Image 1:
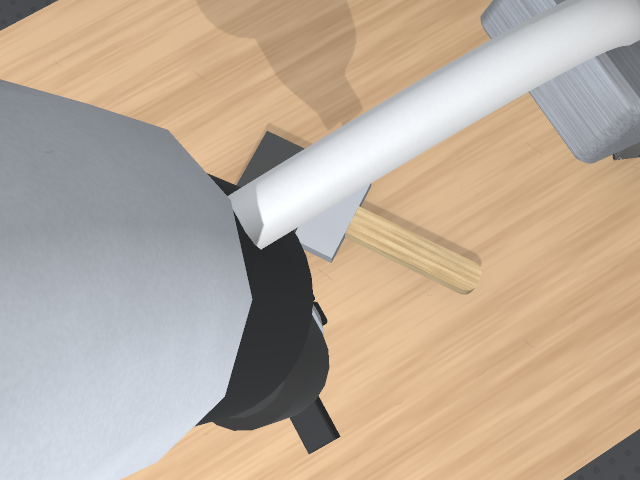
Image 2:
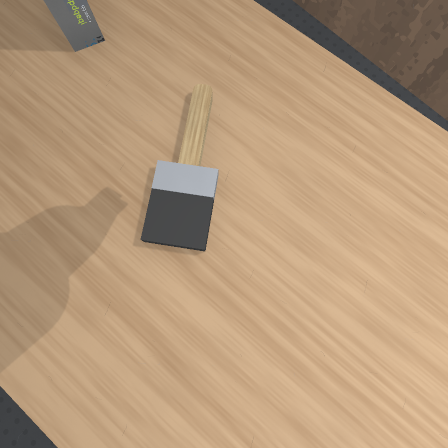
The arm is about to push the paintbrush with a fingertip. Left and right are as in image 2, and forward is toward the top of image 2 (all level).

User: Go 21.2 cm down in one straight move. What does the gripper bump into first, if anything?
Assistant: The table
